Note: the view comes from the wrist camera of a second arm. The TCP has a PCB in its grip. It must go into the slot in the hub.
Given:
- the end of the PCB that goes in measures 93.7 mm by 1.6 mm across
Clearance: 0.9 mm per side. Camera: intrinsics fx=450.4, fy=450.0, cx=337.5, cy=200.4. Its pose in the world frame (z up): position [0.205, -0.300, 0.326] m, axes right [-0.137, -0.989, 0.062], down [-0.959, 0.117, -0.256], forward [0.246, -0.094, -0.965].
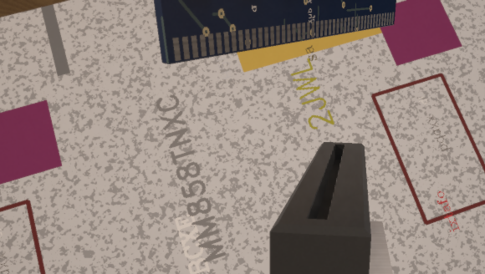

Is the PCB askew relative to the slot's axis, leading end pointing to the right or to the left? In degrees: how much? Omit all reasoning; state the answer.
0°
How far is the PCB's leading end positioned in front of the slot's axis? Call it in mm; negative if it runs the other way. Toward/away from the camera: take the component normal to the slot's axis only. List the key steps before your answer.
Leading end at [316, 38], slot at [332, 167]
Gap along the axis ≈ 33.5 mm
Pushed straight in, it lands at [313, 171]
Its miss has a component of 4.4 px toward the viewer
Scale that way ≈ 0.72 px/mm
Offset = 4.4 / 0.72 = 6.1 mm
Final answer: 6.1
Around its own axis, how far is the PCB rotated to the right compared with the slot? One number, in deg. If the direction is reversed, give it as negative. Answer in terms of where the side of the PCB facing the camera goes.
-26
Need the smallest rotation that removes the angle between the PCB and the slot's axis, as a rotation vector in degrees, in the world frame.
[2, 11, 0]
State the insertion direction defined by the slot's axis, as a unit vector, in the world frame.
[-0.86, 0.13, -0.50]
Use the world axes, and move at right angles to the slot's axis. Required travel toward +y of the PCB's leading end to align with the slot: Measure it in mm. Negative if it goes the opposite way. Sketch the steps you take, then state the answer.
Move to the right ≈ 5.3 mm, along [-0.16, -0.99, 0.02]
Move away from the viewer ≈ 6.1 mm, along [0.49, -0.10, -0.86]
y: 5.3 × -0.99 + 6.1 × -0.1 = -5.9 mm
Final answer: -5.9
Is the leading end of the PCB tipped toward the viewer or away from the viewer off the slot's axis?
Away
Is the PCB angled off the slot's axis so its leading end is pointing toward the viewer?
No
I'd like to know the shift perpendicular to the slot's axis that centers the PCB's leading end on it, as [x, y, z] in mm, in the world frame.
[2.2, -5.8, -5.2]
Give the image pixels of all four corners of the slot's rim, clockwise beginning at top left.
[335, 144], [344, 144], [327, 218], [307, 217]
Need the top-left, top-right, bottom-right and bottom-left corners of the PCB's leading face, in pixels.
[173, 61], [386, 25], [391, 25], [180, 62]
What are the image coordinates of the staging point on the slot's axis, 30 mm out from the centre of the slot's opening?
[336, 55]
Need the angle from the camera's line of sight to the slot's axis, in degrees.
79
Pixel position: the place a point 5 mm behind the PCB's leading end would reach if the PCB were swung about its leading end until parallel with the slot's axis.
[316, 16]
